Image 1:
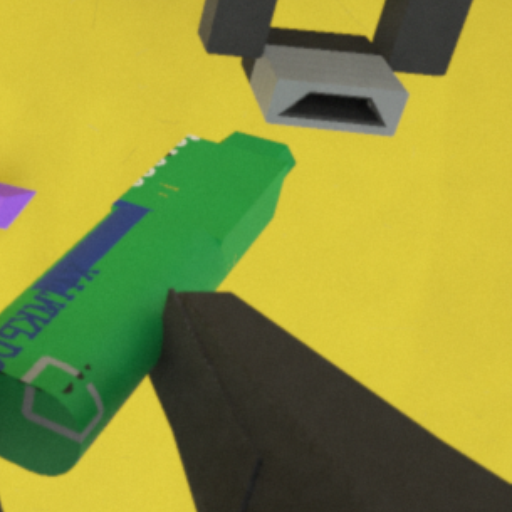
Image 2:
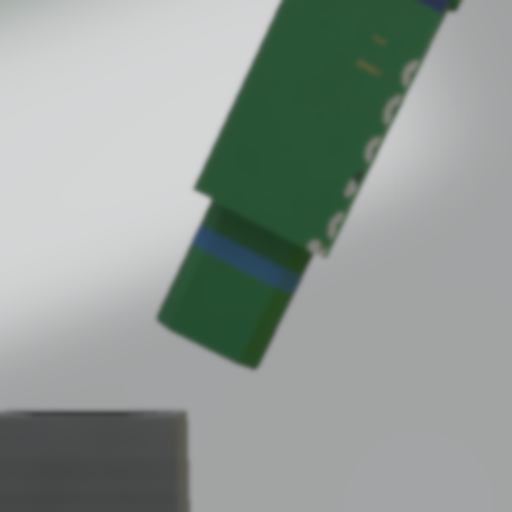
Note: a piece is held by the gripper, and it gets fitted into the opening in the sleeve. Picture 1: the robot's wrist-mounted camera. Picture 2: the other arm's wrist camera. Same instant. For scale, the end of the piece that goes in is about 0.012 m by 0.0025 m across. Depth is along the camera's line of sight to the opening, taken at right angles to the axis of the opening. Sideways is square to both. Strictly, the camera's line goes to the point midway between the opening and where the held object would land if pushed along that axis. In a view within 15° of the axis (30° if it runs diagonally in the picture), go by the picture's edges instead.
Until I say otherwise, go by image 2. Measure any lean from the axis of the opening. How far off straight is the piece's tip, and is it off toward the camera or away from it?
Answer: 7°, away from the camera
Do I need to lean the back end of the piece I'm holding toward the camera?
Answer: No.
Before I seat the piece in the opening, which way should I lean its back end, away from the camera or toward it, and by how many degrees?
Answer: Away from the camera, by 7 degrees.
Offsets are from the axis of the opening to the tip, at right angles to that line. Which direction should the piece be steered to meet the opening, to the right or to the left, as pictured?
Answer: It should be steered to the left.
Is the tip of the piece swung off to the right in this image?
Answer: No.
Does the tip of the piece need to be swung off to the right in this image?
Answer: Yes.
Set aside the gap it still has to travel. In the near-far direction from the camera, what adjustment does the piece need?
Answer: Move it nearer the camera.
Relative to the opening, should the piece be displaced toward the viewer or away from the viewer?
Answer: Toward the viewer
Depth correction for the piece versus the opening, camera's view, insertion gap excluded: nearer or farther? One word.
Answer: nearer
